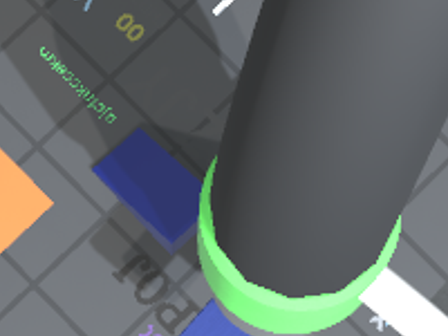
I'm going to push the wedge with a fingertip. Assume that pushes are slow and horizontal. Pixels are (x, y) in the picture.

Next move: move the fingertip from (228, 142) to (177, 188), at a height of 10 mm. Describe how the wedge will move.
It slides along with almost no turn.
